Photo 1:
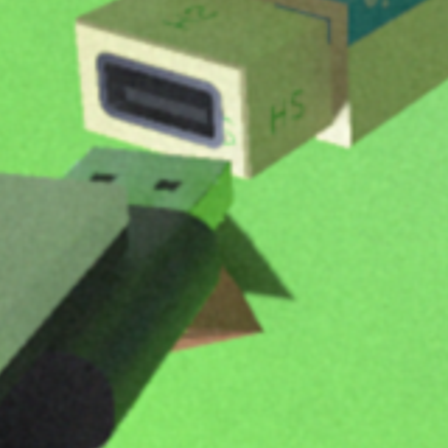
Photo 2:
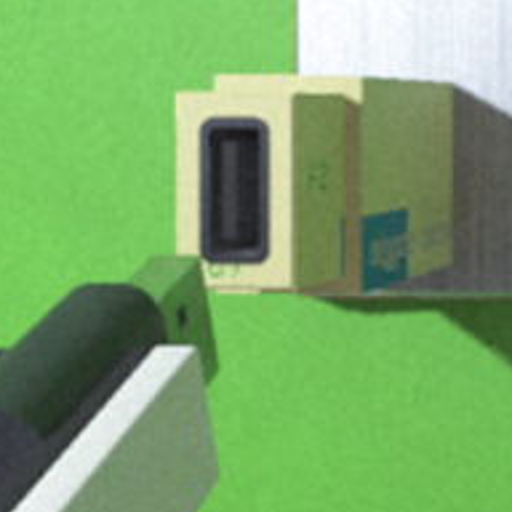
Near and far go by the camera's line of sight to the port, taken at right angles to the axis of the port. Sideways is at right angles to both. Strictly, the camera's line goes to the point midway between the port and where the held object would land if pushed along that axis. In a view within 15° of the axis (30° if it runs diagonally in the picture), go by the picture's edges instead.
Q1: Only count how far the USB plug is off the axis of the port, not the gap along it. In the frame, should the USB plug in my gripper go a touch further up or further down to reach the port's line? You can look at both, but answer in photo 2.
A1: up

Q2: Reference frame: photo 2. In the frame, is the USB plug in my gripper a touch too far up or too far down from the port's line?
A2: down

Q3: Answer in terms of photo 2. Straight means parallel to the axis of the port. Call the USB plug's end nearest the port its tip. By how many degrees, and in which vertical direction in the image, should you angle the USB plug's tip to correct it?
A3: 20° down

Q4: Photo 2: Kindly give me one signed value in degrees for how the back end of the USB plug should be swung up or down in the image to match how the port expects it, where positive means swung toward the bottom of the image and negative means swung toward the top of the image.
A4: -20°

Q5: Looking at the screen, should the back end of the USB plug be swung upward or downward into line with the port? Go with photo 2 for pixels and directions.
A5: upward
